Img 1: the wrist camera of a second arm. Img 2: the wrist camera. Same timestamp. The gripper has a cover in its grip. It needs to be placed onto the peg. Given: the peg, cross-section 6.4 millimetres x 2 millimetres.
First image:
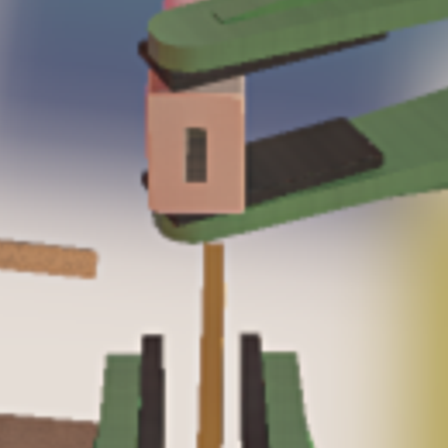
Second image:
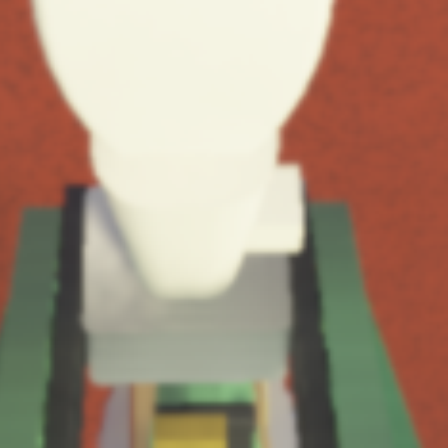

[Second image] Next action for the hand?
Move the cover 2 mm towards the camera. Then slide it straight on.
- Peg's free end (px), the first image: (214, 270)
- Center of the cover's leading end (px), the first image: (195, 155)
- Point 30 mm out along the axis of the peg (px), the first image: (218, 108)
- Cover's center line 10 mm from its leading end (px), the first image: (198, 108)
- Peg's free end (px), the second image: (189, 427)
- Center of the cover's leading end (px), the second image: (187, 311)
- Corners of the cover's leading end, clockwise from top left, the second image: (93, 244), (278, 241), (286, 382), (89, 385)
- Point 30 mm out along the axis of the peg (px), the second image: (186, 293)
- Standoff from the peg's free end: 20 mm
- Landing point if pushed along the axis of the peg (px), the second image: (188, 398)
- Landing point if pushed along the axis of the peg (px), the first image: (190, 270)
